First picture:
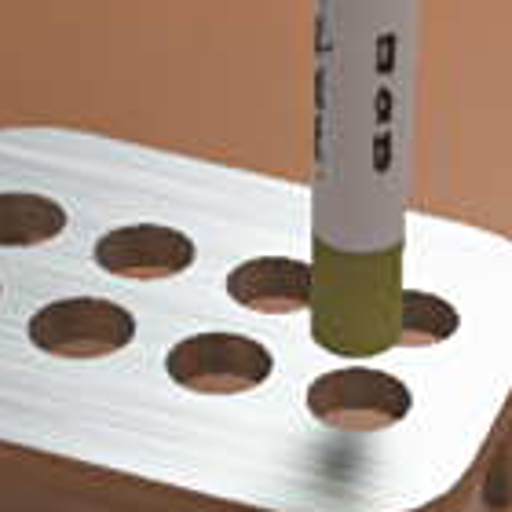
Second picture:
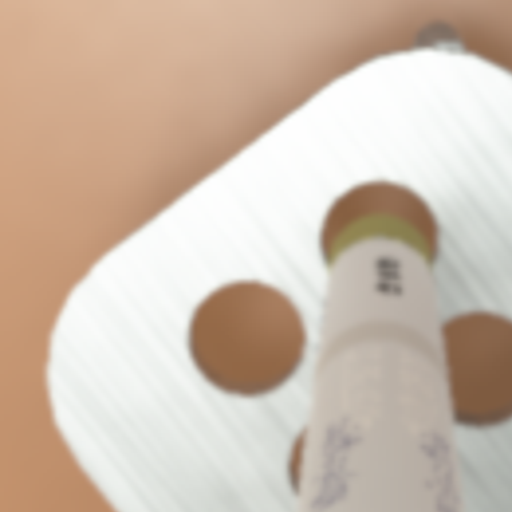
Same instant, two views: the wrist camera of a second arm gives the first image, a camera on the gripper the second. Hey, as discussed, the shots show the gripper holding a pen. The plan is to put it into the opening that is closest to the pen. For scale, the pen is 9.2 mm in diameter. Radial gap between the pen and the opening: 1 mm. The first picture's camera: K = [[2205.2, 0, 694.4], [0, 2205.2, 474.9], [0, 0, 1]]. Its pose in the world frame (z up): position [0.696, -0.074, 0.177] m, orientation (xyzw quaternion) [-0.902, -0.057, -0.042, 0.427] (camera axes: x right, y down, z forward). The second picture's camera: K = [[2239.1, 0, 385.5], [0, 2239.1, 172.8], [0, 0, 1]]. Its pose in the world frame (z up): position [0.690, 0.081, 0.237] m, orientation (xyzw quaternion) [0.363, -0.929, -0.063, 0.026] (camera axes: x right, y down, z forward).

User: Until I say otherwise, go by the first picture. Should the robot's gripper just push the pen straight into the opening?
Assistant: Not yet. Move the pen 0.9 mm nearer to the camera. Then push it straight in.
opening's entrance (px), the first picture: (359, 398)
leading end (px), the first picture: (355, 339)
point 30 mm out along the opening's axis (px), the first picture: (367, 150)
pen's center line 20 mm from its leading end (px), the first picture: (360, 172)
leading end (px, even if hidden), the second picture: (380, 264)
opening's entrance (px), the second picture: (379, 239)
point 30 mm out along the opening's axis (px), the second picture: (379, 302)
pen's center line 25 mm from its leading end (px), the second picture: (380, 320)
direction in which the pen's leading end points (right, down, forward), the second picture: [0.00, -0.14, 0.99]
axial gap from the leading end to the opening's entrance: 7.0 mm
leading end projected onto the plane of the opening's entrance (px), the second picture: (380, 250)
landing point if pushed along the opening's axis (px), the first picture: (353, 393)
